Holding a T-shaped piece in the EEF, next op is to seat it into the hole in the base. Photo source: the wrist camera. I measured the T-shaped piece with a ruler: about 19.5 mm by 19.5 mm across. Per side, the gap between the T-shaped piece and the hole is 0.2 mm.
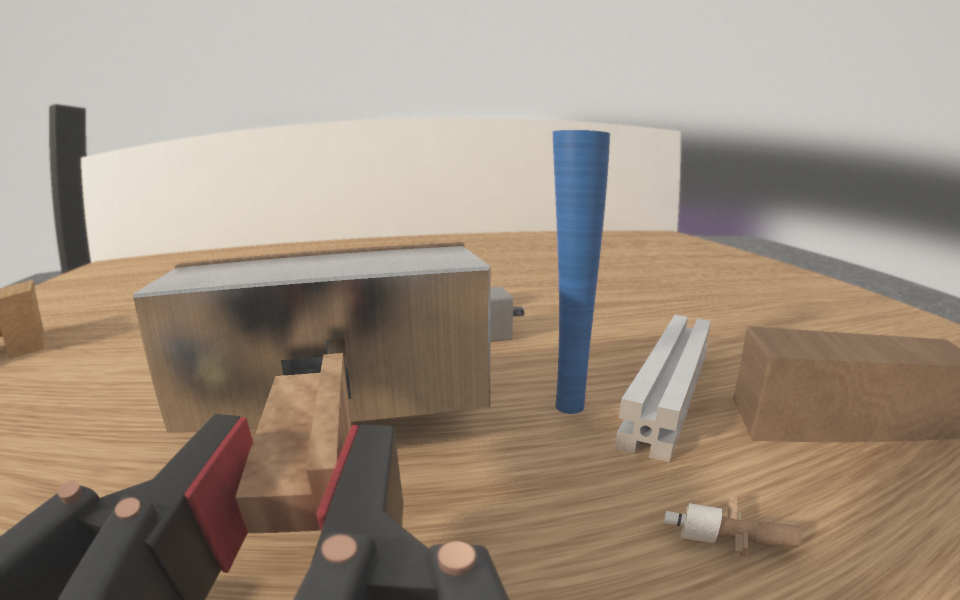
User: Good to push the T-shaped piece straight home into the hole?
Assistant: Yes. It's lined up and straight, so guide it straight in.
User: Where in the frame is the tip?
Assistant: x=312, y=388
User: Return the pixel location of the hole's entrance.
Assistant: x=315, y=372
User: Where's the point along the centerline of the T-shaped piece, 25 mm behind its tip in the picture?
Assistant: x=303, y=436
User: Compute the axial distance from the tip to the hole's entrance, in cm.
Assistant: 1.11
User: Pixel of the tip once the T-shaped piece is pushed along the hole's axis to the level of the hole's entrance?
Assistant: x=315, y=372
